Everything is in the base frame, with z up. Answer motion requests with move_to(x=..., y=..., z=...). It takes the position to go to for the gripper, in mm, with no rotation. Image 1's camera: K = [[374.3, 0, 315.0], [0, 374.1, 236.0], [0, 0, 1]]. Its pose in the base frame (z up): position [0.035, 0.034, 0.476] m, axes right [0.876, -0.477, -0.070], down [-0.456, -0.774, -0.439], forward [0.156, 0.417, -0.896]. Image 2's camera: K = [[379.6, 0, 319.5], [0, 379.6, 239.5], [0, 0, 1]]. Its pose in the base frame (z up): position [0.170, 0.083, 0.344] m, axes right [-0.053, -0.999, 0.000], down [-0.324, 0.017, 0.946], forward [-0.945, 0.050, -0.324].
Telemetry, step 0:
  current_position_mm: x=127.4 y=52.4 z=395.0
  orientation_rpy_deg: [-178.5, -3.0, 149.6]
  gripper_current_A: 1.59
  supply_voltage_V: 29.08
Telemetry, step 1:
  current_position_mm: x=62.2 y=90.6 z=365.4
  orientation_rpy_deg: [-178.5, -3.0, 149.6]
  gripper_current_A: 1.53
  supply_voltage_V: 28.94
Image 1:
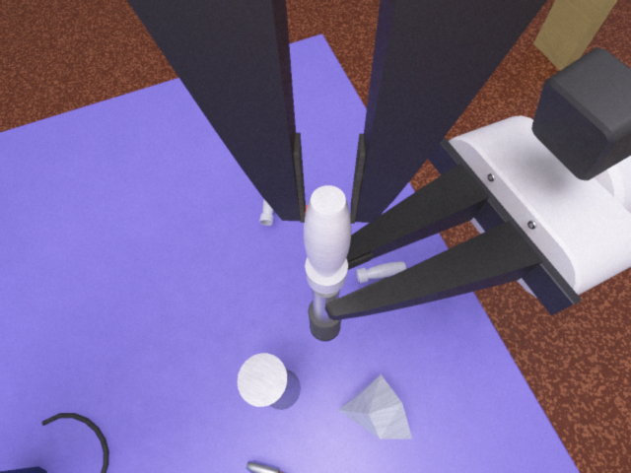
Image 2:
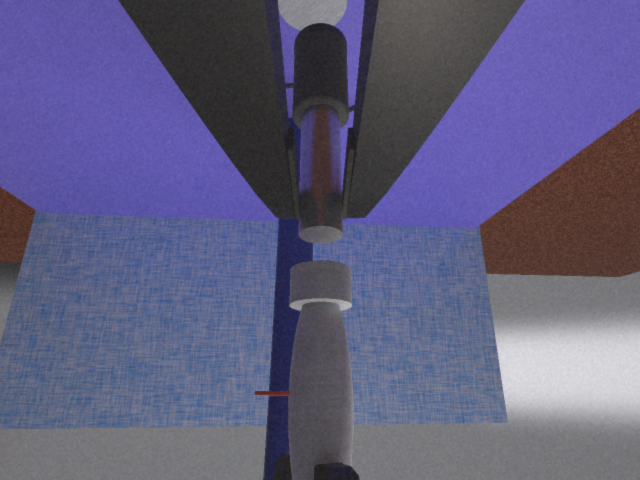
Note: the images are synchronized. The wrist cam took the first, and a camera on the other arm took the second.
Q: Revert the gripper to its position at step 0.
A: move_to(x=127.4, y=52.4, z=395.0)
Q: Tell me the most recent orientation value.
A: [-178.5, -3.0, 149.6]
